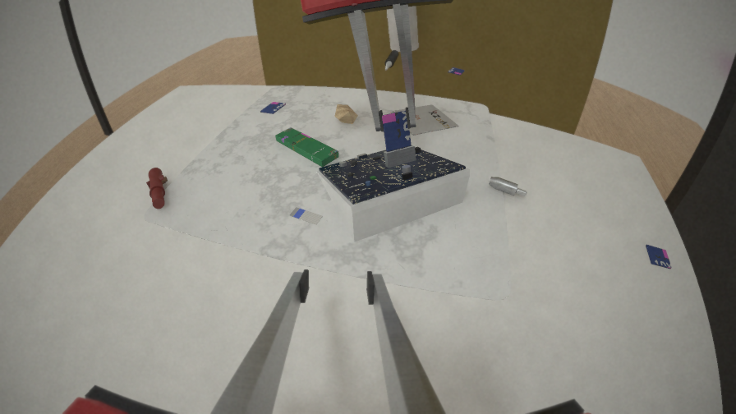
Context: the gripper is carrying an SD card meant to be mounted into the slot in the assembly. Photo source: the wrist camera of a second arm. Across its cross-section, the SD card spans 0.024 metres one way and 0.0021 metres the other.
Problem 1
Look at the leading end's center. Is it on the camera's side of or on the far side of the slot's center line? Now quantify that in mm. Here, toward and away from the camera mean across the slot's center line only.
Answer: Can't tell exactly from this view: probably between 5.0 mm to the camera's side and 10.0 mm to the far side. A closer look or another angle would help.
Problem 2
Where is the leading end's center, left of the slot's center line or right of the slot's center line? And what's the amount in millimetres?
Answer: left, 0.1 mm
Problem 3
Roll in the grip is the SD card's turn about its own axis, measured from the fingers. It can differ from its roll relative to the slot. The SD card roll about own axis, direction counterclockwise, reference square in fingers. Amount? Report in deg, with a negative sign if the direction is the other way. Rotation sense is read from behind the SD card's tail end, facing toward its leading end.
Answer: 30
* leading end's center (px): (399, 148)
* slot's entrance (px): (399, 148)
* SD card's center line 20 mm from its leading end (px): (396, 126)
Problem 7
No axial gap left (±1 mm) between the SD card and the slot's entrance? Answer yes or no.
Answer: yes
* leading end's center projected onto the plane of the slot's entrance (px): (399, 148)
